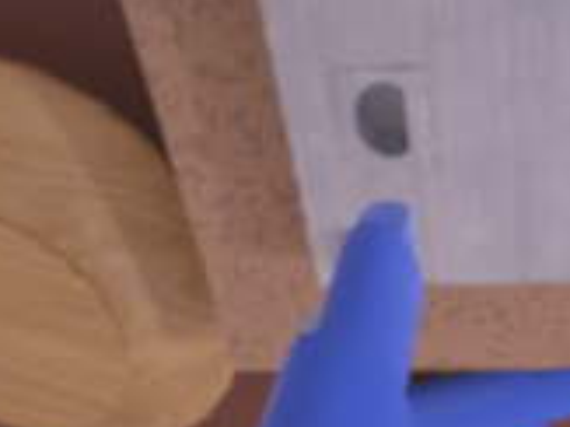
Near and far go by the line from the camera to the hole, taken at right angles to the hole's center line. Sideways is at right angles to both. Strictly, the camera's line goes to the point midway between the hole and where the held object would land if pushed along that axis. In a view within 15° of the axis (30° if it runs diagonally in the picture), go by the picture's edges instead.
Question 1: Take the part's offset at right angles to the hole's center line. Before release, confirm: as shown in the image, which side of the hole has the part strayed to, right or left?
Right
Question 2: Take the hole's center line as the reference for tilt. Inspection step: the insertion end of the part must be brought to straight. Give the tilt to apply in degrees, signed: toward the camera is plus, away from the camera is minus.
-7°
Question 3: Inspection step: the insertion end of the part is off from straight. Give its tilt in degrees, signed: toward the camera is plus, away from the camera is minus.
7°
